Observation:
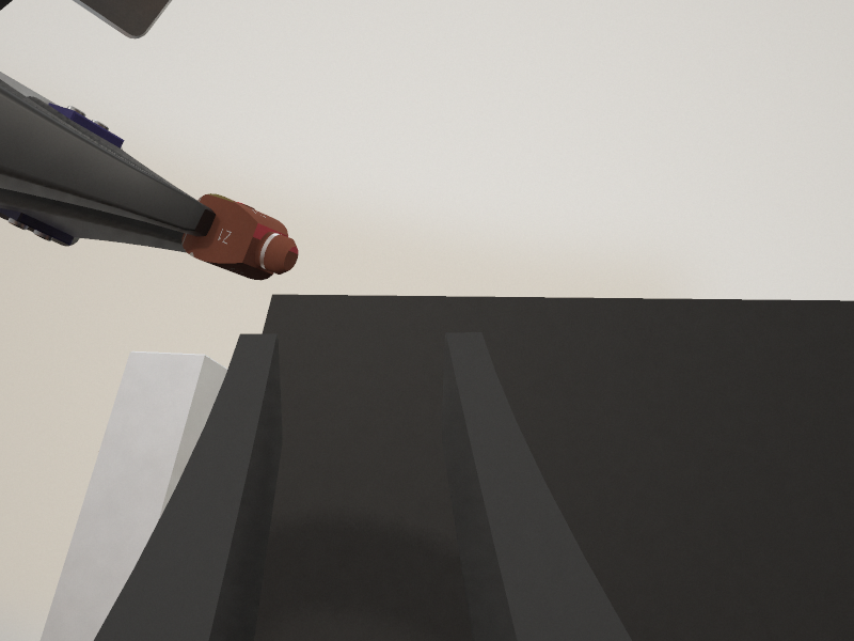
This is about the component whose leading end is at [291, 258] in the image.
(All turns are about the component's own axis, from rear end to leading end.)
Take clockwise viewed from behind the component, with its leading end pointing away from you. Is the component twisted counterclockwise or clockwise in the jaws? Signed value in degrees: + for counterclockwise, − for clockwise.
-6

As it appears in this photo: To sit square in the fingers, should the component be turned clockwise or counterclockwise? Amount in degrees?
clockwise, 6 degrees

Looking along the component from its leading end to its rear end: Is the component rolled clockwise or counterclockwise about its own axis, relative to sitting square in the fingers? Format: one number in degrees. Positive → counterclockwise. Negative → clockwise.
6
